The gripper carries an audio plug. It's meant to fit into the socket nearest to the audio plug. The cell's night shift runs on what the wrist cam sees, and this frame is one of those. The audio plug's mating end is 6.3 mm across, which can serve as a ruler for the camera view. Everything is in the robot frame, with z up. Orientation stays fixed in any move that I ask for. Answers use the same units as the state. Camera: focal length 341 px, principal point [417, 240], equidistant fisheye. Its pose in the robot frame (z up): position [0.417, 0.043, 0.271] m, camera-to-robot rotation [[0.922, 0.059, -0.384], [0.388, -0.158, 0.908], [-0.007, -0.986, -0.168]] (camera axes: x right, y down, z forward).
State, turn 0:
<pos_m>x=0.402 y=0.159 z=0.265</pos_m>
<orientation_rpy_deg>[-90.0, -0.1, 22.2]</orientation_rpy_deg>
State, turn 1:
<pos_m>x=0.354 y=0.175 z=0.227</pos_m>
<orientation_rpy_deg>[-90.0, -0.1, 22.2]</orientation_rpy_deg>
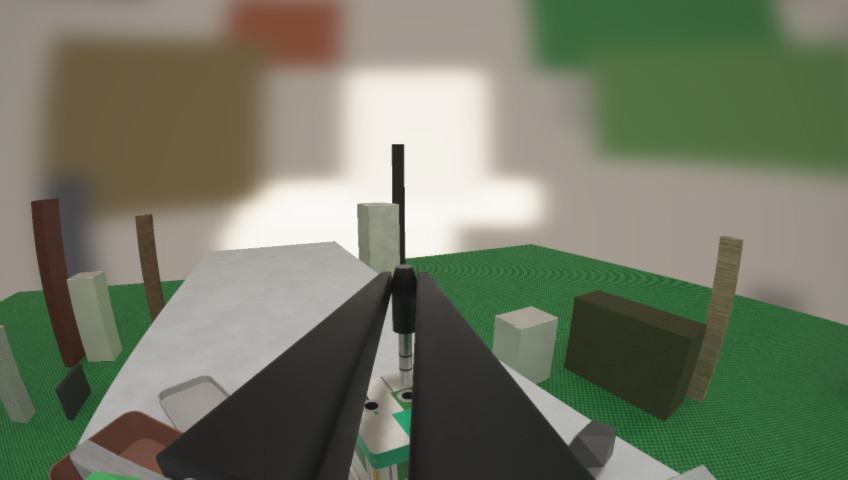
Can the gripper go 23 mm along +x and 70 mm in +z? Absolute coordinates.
x=0.377 y=0.175 z=0.297
